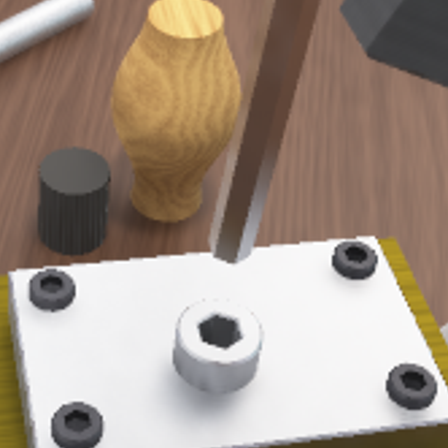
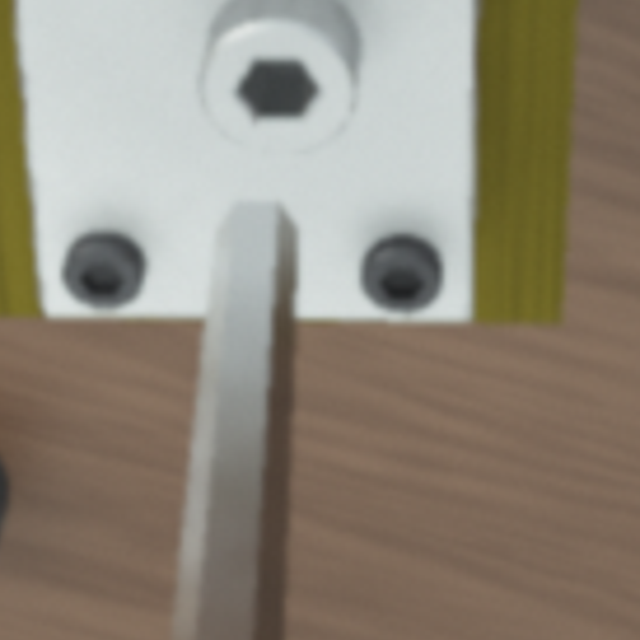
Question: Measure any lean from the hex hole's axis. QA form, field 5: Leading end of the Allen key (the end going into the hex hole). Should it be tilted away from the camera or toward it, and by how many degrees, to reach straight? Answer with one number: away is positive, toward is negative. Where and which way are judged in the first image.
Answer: -2.1°

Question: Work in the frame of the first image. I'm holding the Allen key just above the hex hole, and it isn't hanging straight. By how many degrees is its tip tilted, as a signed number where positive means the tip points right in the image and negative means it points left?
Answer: -3.3°

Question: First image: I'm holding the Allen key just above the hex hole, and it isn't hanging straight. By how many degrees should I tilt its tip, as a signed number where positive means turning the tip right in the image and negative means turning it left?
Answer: 3.3°

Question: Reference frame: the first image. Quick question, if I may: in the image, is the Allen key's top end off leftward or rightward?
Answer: It is off 3.3° rightward.
